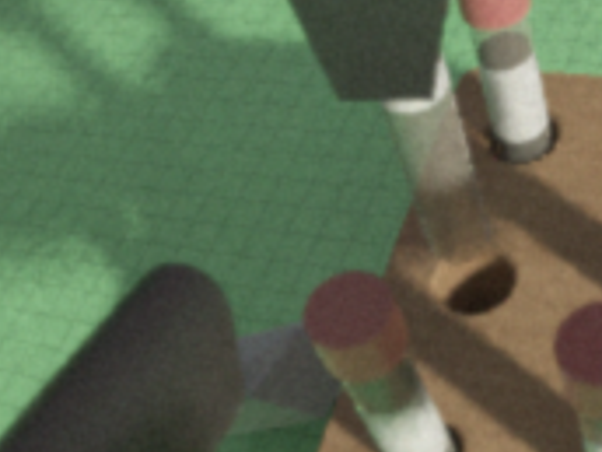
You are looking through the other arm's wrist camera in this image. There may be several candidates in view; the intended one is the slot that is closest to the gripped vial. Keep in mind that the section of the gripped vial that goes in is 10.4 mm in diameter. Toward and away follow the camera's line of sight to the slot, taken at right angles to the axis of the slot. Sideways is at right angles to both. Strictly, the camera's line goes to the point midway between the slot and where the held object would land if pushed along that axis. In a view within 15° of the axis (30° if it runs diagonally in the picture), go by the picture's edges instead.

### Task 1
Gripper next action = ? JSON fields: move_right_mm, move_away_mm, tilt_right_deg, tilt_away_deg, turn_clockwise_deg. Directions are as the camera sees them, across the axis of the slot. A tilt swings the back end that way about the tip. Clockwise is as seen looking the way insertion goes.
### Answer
{"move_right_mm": 0.3, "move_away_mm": 0.9, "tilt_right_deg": 0, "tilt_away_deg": 0, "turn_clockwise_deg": 0}
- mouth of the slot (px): (474, 279)
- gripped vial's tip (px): (461, 241)
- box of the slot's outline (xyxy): [435, 247, 513, 312]
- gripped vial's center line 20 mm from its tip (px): (436, 162)
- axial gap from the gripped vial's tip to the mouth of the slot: 12.2 mm
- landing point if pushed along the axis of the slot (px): (474, 283)
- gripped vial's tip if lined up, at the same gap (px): (461, 236)
